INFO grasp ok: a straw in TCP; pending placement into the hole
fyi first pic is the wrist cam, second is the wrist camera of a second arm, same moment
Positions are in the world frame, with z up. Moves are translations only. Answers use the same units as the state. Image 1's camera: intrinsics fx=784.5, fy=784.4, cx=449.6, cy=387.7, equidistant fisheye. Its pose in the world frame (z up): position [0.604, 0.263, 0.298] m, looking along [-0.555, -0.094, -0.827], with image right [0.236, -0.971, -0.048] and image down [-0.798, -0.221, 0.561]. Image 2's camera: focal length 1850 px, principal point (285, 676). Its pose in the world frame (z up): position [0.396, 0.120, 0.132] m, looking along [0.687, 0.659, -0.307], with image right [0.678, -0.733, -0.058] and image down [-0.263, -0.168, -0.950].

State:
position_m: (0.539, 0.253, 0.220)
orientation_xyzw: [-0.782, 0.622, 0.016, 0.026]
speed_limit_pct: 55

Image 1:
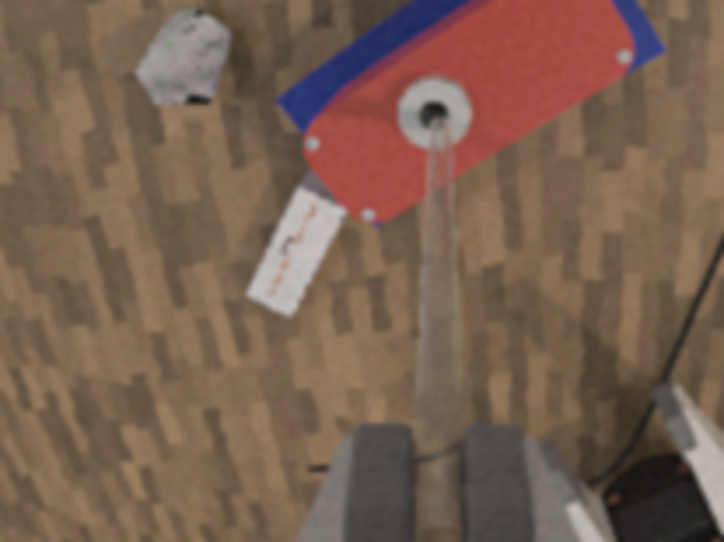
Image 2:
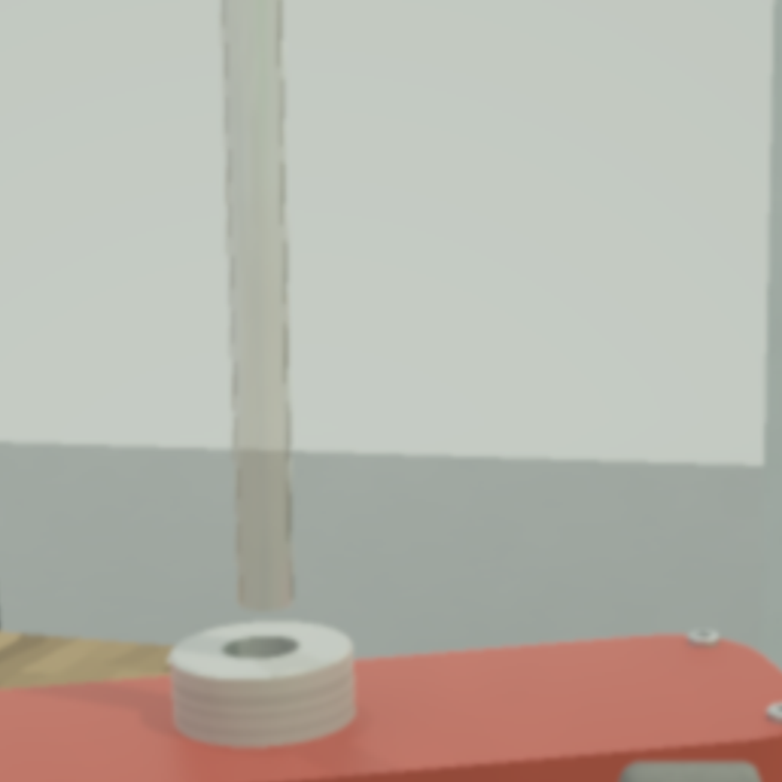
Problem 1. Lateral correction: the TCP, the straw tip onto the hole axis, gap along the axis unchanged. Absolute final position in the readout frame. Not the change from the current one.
(0.540, 0.256, 0.220)
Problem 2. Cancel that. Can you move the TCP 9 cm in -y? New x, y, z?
(0.539, 0.163, 0.220)
